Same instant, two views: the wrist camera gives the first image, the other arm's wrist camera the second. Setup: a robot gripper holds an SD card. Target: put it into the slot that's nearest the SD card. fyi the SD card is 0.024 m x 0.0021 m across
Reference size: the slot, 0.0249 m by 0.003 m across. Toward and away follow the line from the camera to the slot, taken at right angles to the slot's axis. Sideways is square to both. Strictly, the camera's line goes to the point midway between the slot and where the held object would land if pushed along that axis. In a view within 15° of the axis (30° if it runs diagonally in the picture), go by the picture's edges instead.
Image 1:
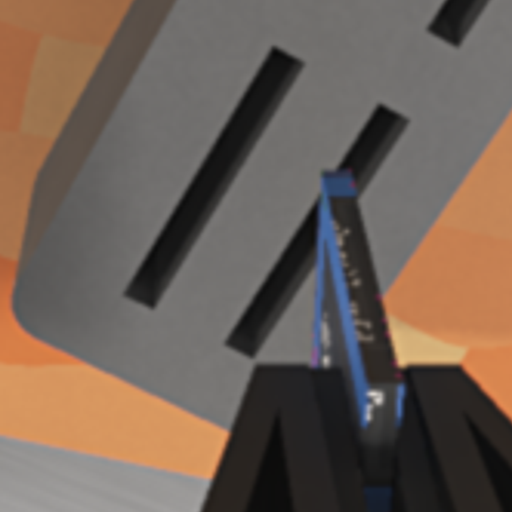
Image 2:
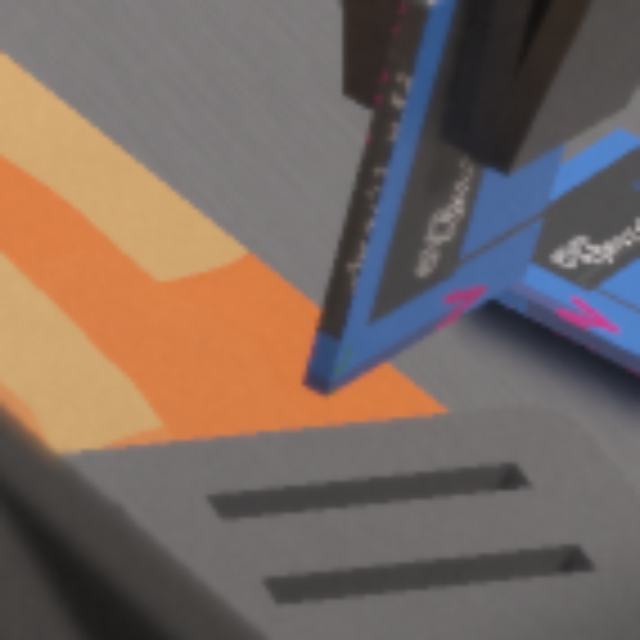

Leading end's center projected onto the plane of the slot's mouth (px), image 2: (367, 490)
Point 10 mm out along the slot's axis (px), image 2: (401, 385)
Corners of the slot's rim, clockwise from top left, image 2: (204, 495), (514, 462), (534, 487), (221, 520)
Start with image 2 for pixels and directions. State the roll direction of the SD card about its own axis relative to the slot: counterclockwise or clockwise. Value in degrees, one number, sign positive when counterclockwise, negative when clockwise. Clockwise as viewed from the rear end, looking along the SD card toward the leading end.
29
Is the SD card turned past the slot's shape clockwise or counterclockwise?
counterclockwise
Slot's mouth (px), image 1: (313, 236)
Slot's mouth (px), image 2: (369, 491)
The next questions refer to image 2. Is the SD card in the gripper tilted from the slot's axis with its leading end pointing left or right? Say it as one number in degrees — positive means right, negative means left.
1
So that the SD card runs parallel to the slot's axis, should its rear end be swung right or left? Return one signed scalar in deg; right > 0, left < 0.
1
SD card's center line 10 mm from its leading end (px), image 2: (447, 217)
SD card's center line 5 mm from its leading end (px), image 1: (333, 347)
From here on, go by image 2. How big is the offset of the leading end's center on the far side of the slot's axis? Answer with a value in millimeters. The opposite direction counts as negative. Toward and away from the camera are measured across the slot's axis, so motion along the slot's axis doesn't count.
0.1
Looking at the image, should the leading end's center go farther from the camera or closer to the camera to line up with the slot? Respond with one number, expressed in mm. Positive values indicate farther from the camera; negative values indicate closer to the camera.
-0.1
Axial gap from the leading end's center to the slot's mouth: 14.8 mm
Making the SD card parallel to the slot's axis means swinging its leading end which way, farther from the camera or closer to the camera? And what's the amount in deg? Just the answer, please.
0°
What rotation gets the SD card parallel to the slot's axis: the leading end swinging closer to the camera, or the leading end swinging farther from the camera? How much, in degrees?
0°
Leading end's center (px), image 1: (327, 316)
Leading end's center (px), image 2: (415, 331)
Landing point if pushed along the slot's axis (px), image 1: (315, 235)
